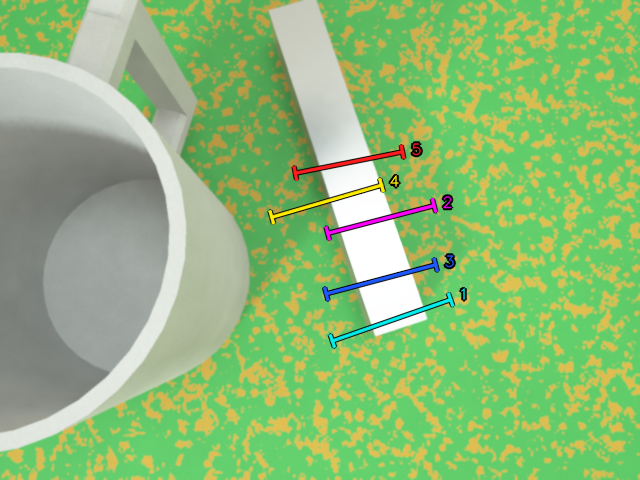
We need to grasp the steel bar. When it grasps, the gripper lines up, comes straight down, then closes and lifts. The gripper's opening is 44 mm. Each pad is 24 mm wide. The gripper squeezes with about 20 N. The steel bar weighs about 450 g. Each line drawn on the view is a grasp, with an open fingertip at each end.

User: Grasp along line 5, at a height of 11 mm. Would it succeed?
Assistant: Yes.
